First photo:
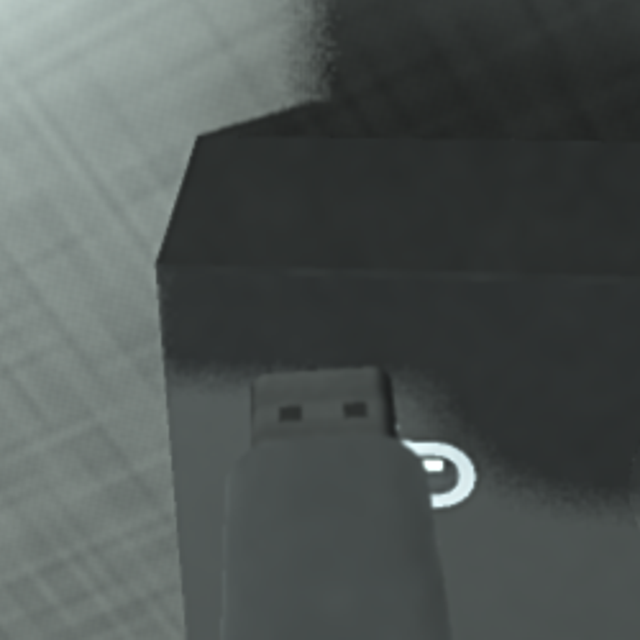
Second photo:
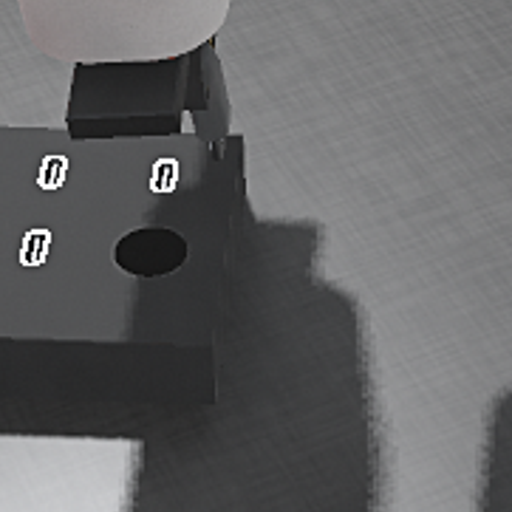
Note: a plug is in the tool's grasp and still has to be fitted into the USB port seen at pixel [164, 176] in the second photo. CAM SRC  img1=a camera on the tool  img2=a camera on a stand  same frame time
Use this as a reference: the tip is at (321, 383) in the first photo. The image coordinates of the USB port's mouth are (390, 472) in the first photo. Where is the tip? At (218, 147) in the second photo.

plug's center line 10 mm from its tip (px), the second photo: (211, 114)
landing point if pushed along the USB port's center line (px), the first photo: (327, 326)
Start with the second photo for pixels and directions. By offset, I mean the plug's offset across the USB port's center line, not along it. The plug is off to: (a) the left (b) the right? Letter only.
b
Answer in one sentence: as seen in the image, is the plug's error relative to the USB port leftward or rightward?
Its error is rightward.
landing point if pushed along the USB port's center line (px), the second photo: (219, 166)
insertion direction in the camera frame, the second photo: [-0.03, 0.77, 0.63]
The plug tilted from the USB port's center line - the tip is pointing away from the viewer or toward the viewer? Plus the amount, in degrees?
away, 6°
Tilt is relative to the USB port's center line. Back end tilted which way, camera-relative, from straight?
Toward the camera.
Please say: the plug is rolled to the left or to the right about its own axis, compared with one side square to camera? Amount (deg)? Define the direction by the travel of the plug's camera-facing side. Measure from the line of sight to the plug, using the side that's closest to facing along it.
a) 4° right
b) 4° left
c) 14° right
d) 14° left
d
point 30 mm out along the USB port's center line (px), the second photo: (157, 63)
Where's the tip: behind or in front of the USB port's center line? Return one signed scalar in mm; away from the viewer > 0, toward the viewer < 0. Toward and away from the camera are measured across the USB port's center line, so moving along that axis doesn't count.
2.1
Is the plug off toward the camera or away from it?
away
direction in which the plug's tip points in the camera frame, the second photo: [0.07, 0.70, 0.71]
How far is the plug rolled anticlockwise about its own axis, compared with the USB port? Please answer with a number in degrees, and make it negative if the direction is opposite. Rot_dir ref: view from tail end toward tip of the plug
1
